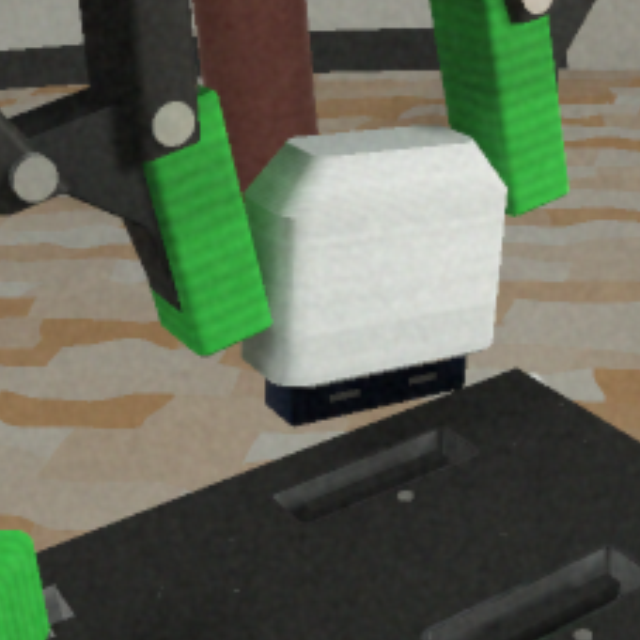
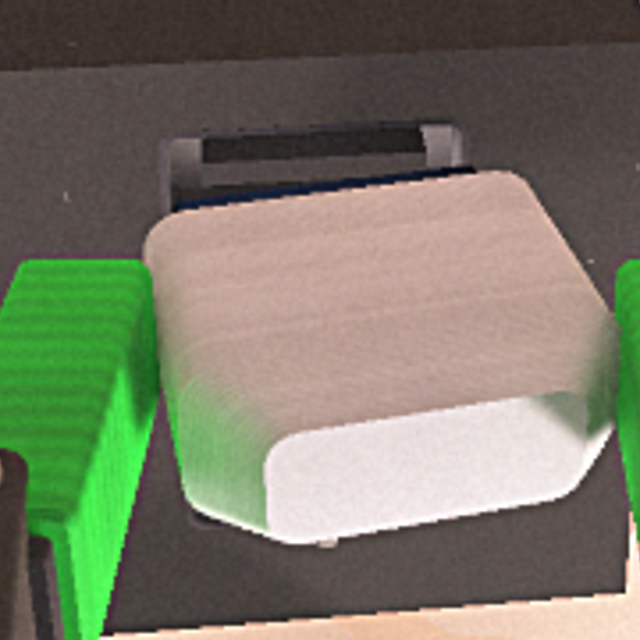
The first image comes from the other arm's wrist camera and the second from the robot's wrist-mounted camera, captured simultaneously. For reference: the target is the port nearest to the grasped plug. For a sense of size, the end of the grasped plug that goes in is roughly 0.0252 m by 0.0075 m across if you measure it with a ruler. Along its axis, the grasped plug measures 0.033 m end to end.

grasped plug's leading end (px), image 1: [366, 396]
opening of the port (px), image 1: [375, 474]
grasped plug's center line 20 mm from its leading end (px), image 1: [375, 242]
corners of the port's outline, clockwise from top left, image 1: [271, 495], [441, 427], [477, 453], [303, 525]
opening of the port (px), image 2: [315, 173]
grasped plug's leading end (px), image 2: [327, 220]
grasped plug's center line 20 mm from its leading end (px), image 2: [384, 358]
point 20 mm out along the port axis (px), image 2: [329, 295]
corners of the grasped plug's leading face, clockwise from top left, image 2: [171, 200], [474, 162], [473, 239], [177, 279]
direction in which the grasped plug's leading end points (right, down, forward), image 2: [-0.26, -0.44, 0.86]
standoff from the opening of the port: 10.6 mm
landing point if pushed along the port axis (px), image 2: [320, 160]
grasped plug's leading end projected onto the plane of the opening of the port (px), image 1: [373, 468]
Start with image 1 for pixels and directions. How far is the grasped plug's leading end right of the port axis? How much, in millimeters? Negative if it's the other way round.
-0.2
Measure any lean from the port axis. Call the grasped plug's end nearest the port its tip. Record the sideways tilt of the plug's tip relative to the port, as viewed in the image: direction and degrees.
Left, 8°
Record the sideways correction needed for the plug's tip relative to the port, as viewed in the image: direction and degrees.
Right, 8°
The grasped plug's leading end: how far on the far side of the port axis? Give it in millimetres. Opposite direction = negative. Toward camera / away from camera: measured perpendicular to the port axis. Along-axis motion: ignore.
1.3
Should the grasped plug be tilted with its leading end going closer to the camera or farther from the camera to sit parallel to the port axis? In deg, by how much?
3° farther
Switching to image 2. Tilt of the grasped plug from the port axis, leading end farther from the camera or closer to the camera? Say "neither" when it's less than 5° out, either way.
neither
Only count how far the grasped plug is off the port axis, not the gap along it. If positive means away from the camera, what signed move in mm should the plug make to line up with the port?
+1.2 mm
